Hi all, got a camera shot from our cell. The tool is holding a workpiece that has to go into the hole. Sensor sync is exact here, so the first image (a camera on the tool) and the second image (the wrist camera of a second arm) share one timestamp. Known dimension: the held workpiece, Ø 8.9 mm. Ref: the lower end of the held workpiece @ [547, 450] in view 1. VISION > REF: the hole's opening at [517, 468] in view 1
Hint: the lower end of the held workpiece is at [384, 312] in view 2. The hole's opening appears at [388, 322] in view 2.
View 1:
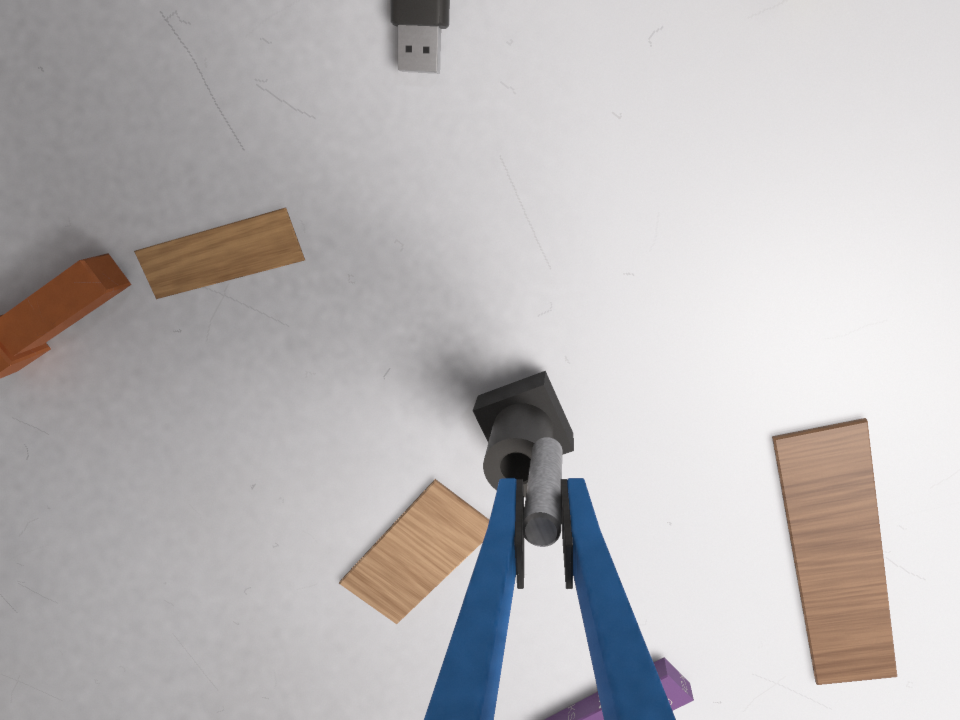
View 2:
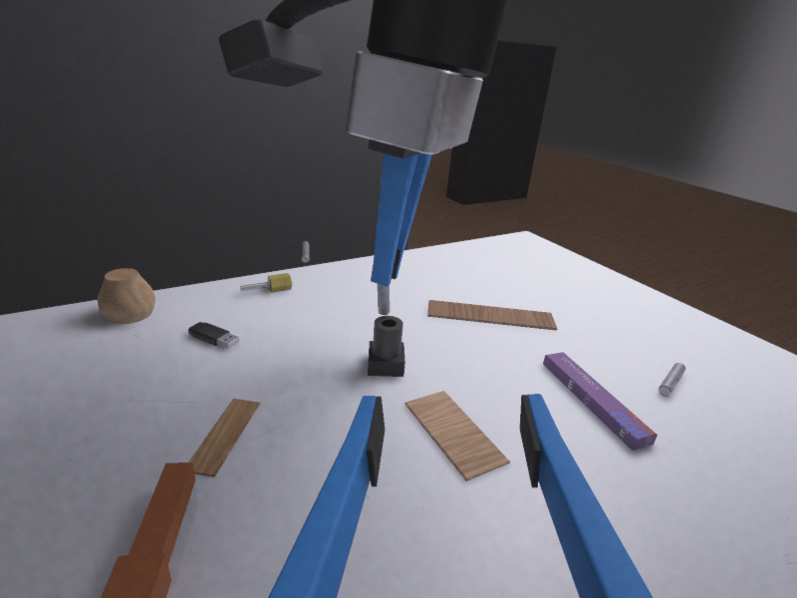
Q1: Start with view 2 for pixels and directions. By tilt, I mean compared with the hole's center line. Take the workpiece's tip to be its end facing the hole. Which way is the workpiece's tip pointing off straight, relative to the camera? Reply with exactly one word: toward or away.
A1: toward
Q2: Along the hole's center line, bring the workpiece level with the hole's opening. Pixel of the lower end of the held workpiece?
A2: [383, 314]
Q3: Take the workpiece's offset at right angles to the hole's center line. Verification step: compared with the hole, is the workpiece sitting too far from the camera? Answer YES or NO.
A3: YES
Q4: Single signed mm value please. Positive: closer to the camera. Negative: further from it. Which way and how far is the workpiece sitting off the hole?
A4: -11.4
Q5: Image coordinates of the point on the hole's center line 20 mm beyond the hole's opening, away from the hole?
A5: [390, 298]
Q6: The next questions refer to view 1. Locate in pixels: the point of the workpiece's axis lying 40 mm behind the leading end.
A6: [541, 522]
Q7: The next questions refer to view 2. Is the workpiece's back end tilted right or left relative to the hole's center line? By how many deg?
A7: left, 5°
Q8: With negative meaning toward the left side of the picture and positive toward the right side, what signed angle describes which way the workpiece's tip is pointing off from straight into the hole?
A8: +5°
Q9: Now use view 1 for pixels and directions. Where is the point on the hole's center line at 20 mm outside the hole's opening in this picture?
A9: [510, 507]
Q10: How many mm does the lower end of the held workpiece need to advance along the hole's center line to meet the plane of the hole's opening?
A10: 1.5 mm
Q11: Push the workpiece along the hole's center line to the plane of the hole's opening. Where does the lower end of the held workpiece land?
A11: [547, 447]
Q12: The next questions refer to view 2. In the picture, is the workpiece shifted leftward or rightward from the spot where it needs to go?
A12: It's shifted leftward.
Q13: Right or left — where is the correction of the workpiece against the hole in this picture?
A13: Right
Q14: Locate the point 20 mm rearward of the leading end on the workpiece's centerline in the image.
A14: [383, 288]
